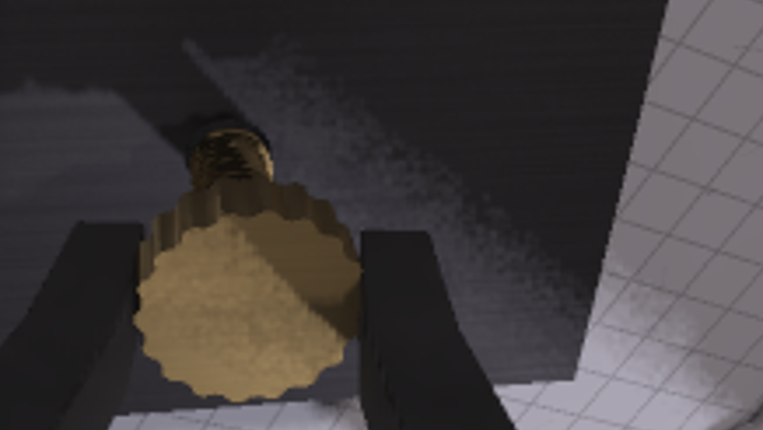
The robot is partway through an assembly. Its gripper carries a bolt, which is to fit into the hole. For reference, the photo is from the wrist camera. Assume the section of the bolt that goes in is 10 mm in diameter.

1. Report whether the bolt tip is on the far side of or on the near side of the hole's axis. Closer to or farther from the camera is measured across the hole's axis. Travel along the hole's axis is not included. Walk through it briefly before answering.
Tip at (229, 161), hole at (227, 154)
Gap along the axis ≈ 2.6 mm
Pushed straight in, it lands at (227, 148)
Its miss has a component of 5.8 px to the near side
Scale that way ≈ 6.23 px/mm
Offset = 5.8 / 6.23 = 0.9 mm
Answer: Near side
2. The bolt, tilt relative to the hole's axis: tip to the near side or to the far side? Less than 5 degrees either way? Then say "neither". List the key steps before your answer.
Tip at (229, 161)
30 mm back along its center line: (251, 303)
If it were straight, that would be at (254, 338)
The difference has a component of 32.1 px to the near side
At about 6.69 px/mm, that's 32.1 / 6.69 = 4.8 mm
Its tail end leans asin(4.8 / 30) = 9° that way, so its tip points to the far side
Answer: Far side
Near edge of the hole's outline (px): (222, 120)
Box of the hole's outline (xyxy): [184, 119, 270, 187]
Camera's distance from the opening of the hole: 16.9 cm
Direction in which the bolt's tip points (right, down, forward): [-0.17, -0.46, 0.87]
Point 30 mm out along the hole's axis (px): (251, 327)
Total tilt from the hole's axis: 9 degrees
